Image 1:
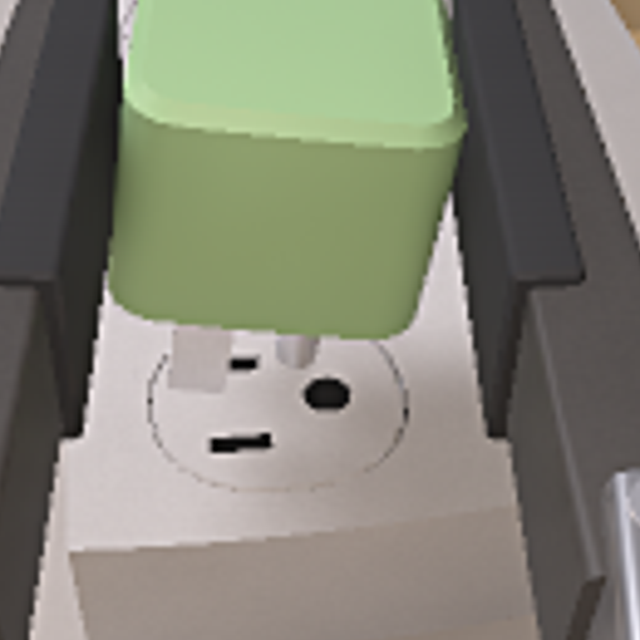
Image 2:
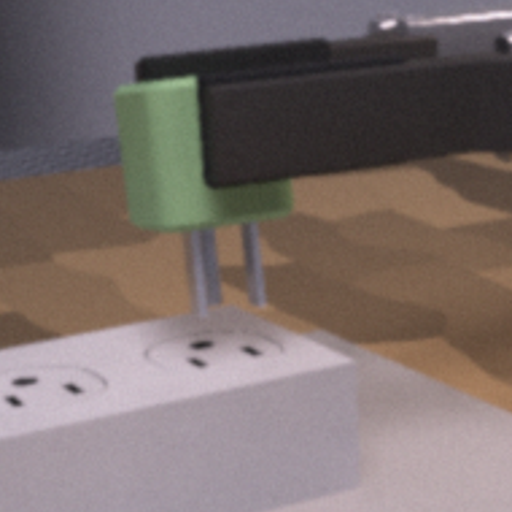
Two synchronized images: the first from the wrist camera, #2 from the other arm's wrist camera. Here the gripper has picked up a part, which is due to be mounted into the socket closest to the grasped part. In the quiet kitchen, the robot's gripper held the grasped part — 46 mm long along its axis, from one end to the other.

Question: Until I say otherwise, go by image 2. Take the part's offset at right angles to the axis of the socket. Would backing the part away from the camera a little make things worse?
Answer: No

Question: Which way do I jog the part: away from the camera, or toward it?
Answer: away

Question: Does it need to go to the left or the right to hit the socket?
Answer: left

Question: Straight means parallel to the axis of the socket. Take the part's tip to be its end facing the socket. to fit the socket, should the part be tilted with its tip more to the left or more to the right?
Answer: left

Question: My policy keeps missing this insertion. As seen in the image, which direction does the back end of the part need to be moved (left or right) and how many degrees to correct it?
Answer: Right, 3 degrees

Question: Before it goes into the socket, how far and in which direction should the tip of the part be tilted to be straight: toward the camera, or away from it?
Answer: 7° away from the camera
